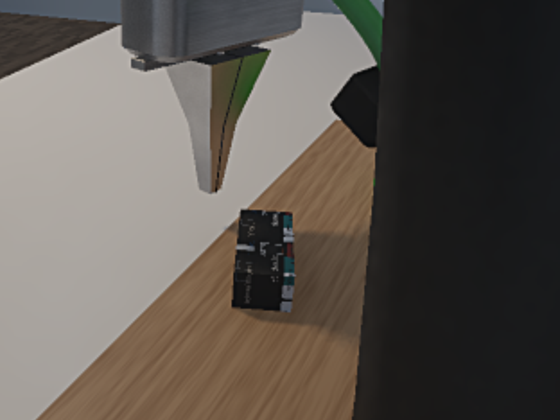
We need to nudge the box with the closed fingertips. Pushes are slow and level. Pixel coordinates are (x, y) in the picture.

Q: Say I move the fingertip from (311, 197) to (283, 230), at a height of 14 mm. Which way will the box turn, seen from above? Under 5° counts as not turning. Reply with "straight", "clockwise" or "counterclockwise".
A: straight
